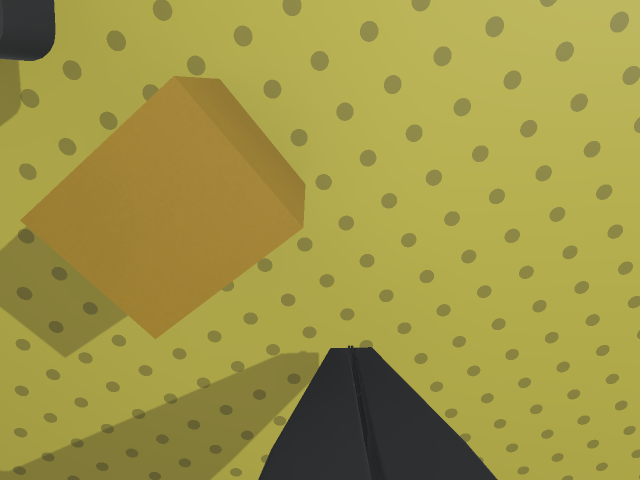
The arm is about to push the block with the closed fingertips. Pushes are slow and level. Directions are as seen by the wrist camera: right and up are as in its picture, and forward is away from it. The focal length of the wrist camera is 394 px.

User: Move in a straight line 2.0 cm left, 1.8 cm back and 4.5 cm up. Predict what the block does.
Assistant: It slides, and turns counterclockwise by about 25° (seen from above).

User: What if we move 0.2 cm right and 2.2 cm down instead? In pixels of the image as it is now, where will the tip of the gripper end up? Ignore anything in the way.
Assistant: (358, 435)
